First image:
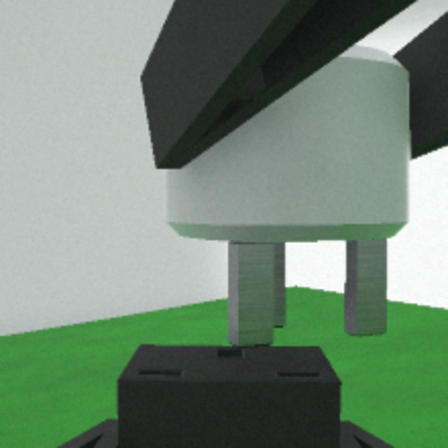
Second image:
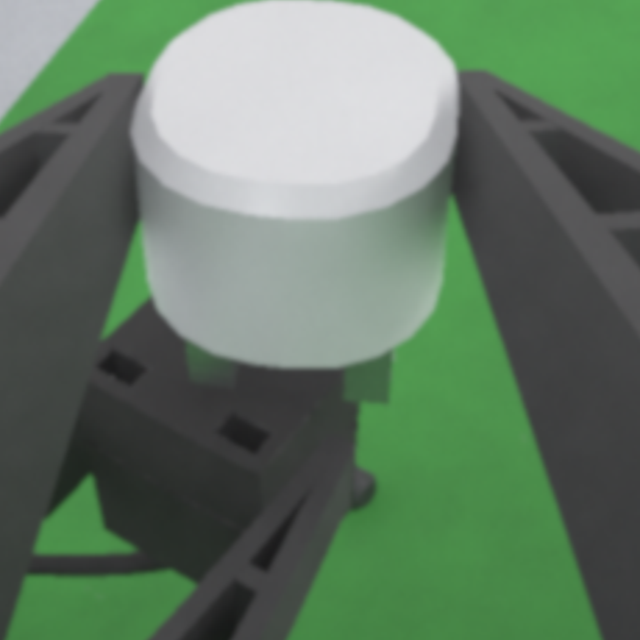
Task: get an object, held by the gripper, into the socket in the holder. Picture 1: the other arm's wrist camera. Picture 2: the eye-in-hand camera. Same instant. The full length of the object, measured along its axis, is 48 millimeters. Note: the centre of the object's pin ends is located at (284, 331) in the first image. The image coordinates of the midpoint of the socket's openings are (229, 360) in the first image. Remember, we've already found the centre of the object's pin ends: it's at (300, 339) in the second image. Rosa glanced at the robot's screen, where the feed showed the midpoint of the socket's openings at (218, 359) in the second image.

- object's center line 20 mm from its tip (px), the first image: (284, 219)
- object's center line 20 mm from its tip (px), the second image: (299, 244)
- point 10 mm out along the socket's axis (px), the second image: (215, 316)
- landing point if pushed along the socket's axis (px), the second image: (300, 355)
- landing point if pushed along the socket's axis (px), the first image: (284, 352)
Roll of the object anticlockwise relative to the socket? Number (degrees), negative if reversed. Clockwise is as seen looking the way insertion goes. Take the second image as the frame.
23
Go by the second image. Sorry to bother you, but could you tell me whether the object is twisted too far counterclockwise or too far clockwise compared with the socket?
Counterclockwise
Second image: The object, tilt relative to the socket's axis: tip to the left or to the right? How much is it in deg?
1° right
